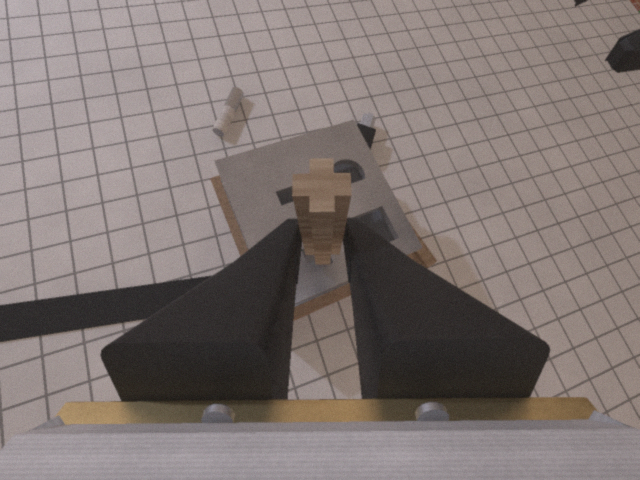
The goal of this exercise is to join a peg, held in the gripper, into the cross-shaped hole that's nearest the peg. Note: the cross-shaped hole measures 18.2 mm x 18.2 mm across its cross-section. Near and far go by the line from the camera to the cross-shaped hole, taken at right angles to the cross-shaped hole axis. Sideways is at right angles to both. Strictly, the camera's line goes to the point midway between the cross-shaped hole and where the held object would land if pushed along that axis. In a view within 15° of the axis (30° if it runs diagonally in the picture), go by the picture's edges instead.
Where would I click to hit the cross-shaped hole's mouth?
(319, 250)

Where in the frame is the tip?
(322, 247)

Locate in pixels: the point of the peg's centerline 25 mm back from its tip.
(322, 232)

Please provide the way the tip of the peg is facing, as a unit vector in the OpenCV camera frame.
[0.01, 0.29, 0.96]

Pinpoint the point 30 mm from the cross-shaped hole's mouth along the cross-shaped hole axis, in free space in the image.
(328, 231)

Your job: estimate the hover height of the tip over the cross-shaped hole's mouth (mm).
8.2

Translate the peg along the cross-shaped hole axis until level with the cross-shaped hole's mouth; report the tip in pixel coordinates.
(320, 252)

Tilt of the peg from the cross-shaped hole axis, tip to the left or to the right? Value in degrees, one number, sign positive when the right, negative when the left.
7

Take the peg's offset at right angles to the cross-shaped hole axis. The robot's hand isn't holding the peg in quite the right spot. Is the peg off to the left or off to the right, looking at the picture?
It's off to the right.

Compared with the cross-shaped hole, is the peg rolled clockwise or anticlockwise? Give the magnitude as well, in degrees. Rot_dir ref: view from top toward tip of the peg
24 degrees clockwise

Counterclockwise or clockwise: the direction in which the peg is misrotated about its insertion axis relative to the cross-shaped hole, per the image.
clockwise

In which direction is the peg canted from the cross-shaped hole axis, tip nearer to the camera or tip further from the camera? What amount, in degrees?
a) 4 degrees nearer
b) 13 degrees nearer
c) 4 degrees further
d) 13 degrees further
c

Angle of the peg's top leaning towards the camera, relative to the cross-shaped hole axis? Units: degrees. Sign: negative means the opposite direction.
4

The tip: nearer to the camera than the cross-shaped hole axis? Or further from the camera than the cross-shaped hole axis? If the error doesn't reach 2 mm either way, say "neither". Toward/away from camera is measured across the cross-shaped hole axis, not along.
neither

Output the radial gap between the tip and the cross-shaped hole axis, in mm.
1.2
